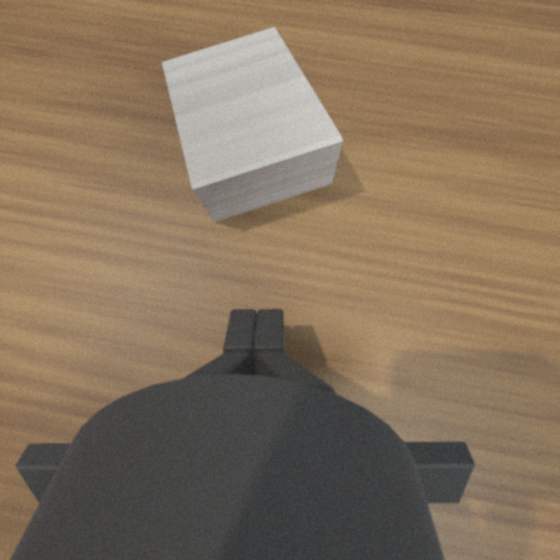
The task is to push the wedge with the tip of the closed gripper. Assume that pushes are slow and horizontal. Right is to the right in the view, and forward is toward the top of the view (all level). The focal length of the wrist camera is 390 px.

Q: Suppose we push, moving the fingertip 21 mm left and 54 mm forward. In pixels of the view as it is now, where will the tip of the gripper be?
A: (199, 173)

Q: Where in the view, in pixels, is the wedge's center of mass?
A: (249, 129)

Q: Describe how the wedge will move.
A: It slides, and turns clockwise by about 20° (seen from above).

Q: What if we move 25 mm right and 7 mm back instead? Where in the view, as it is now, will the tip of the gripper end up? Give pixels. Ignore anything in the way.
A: (338, 353)

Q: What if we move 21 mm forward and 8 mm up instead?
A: (257, 263)

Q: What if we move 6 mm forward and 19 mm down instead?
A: (262, 317)
